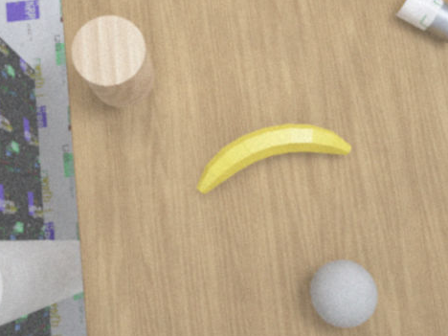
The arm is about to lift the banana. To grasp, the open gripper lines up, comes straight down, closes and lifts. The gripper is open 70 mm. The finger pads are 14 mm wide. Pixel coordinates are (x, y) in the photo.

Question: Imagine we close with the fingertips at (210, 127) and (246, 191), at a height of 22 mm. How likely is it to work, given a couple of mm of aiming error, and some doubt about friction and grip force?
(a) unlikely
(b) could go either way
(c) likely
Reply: b
